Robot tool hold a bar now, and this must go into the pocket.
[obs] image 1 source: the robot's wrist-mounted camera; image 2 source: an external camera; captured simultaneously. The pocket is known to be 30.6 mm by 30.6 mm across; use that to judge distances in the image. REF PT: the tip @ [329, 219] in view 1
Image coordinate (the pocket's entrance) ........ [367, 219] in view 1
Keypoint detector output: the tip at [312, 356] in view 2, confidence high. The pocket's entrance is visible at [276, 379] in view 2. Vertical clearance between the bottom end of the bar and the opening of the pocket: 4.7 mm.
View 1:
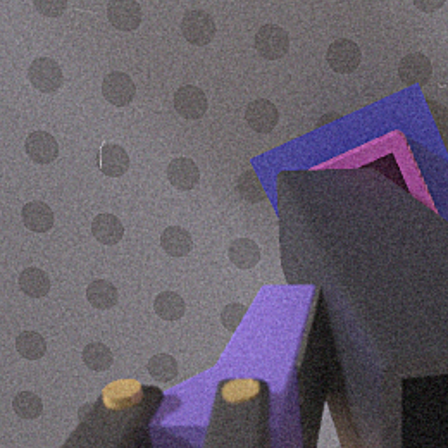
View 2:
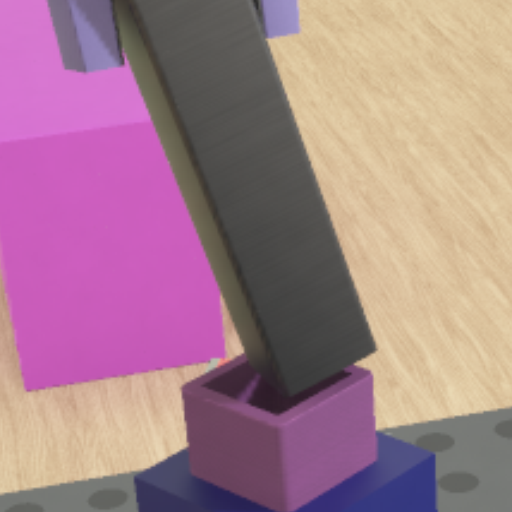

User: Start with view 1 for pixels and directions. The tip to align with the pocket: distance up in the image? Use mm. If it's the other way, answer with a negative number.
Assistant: -0.7

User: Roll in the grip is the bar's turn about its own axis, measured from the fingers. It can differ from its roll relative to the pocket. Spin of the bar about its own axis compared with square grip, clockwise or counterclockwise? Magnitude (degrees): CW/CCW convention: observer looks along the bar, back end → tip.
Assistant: Clockwise, 1°

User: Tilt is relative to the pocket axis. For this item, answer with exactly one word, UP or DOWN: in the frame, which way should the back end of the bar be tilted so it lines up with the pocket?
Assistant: UP

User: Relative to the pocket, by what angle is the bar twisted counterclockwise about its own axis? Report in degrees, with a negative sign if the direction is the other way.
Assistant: -24

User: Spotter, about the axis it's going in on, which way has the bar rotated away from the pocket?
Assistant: Clockwise
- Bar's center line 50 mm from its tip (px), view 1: [361, 265]
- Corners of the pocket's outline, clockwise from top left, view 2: [200, 385], [275, 345], [353, 373], [278, 415]
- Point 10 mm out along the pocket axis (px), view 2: [273, 347]
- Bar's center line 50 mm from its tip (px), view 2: [253, 201]
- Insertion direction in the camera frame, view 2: [0.08, 0.86, 0.50]
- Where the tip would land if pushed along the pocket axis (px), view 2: [313, 371]
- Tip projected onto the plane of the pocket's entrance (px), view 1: [330, 217]
